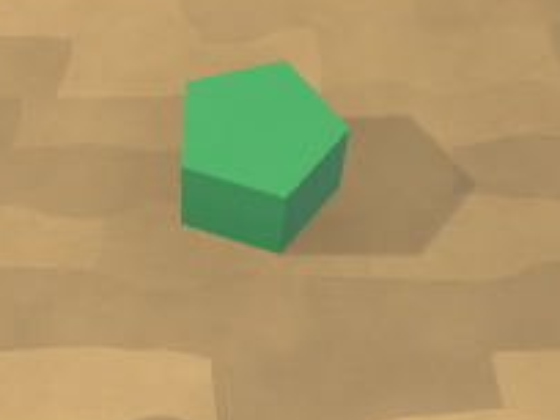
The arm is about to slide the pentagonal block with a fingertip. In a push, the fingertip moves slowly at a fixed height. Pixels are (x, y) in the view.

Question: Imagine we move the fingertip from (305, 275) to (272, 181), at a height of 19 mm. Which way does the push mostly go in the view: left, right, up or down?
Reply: up

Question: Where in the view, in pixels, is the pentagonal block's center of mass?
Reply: (255, 155)

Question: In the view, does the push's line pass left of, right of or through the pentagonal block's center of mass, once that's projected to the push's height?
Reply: Through it

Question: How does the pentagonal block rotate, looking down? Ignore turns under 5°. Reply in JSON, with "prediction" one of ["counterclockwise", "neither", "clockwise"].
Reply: {"prediction": "neither"}
